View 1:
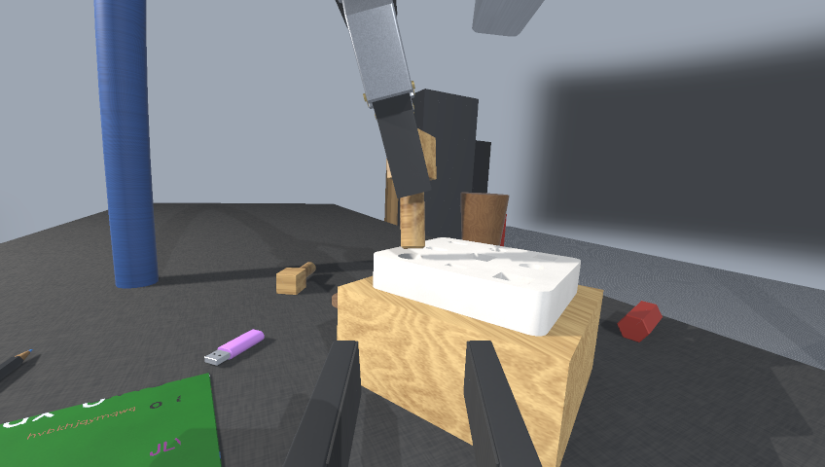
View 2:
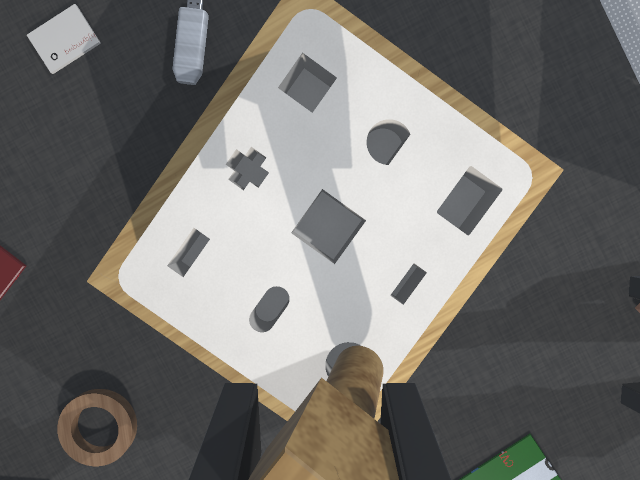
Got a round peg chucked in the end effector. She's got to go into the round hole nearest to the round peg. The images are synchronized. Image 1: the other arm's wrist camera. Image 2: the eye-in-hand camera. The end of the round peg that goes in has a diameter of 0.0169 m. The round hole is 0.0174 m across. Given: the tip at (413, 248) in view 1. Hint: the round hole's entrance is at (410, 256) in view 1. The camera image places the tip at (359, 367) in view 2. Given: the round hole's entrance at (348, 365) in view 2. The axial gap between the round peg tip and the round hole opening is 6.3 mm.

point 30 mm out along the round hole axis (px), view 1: (412, 214)
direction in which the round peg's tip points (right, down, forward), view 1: [0.01, 1.00, -0.06]
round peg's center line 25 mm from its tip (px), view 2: (348, 400)
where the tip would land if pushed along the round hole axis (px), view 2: (358, 361)
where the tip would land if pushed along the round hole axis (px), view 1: (412, 257)
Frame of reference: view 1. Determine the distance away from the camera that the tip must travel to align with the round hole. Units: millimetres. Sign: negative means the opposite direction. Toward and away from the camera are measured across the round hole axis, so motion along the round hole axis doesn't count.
3.4
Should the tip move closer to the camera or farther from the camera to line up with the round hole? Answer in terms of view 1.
farther
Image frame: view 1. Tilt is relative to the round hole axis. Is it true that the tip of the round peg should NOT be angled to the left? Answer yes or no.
no
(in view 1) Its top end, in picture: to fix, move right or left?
right
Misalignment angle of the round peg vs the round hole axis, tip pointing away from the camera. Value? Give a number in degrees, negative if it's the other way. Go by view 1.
-13
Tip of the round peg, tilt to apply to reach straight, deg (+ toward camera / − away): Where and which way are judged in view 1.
-13°
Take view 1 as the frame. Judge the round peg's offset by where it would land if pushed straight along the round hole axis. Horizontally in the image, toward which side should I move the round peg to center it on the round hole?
The left.
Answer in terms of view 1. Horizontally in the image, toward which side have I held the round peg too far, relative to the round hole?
The right.
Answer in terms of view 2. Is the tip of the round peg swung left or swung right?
It's swung right.
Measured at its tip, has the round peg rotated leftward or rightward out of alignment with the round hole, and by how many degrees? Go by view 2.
Rightward, 13°
